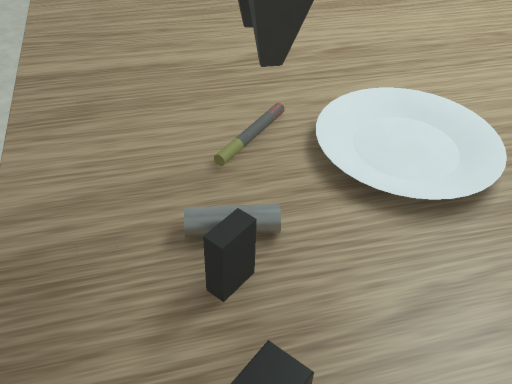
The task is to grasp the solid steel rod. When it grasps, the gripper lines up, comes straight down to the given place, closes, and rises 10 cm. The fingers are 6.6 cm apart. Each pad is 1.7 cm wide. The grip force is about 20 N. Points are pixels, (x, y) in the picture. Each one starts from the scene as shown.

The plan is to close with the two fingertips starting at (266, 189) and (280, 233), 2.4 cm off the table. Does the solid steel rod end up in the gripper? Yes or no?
No

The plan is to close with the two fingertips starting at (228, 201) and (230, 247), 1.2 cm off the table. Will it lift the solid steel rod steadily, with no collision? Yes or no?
No

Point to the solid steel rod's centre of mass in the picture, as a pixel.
(232, 220)
